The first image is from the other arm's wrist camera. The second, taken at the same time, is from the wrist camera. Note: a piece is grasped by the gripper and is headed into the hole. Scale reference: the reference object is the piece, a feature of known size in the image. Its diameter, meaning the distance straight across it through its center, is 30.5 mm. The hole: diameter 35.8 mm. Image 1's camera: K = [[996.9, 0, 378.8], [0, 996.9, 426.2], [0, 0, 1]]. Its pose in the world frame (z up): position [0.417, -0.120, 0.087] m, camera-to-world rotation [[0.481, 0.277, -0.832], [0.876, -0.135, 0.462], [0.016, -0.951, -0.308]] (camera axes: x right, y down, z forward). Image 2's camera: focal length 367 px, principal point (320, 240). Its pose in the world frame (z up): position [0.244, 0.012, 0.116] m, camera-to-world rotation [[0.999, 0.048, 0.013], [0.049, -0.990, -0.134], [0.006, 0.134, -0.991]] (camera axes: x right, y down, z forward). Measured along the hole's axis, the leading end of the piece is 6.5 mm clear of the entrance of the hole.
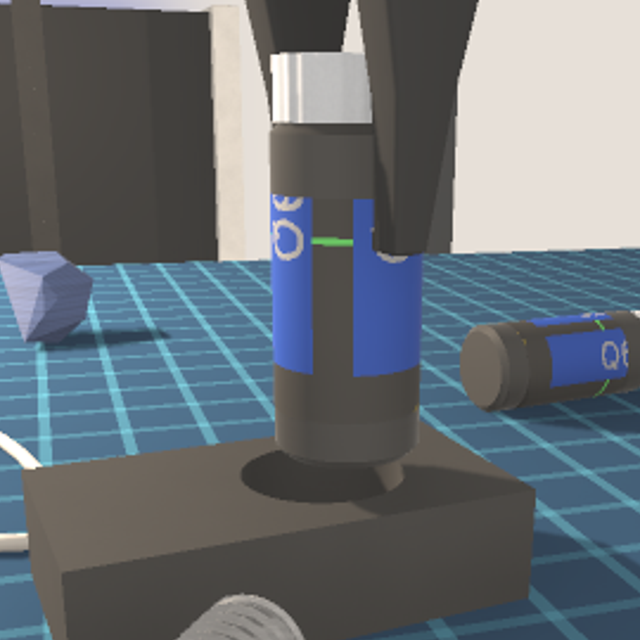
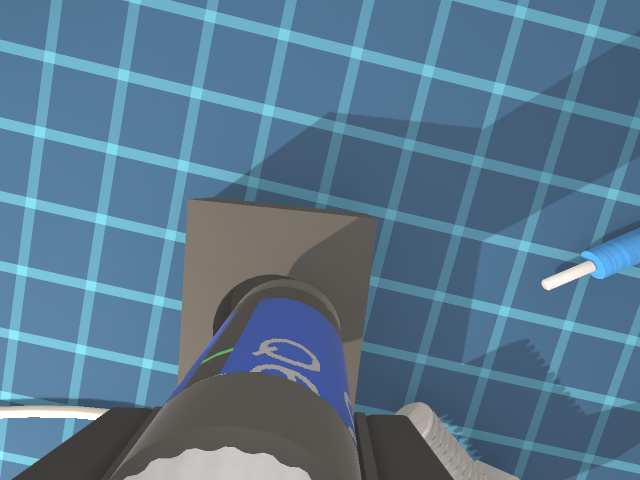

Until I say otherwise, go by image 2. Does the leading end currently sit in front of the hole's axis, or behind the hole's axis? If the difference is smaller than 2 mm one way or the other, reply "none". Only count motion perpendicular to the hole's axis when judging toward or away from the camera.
in front
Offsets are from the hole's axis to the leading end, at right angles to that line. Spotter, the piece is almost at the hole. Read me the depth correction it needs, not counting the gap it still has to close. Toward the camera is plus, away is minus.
-4.5 mm
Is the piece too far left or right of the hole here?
right
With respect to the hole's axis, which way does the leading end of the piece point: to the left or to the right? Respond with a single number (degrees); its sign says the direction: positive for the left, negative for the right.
-1
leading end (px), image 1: (347, 447)
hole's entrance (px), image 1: (322, 472)
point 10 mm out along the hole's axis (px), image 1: (322, 428)
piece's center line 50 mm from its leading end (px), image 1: (347, 209)
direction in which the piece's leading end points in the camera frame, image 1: [-0.01, 0.95, 0.30]
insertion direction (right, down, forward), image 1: [-0.02, 0.95, 0.31]
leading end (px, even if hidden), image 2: (286, 330)
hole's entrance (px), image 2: (272, 332)
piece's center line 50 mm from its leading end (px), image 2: (253, 458)
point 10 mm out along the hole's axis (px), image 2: (267, 346)
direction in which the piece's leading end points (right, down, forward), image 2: [0.00, -0.13, 0.99]
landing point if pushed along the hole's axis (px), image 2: (287, 321)
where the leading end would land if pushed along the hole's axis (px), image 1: (346, 476)
